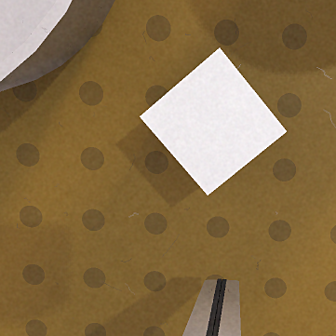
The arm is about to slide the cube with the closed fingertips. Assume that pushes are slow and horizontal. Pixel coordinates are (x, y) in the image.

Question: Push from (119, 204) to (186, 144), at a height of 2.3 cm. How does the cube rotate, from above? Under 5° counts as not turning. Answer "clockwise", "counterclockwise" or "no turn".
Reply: no turn
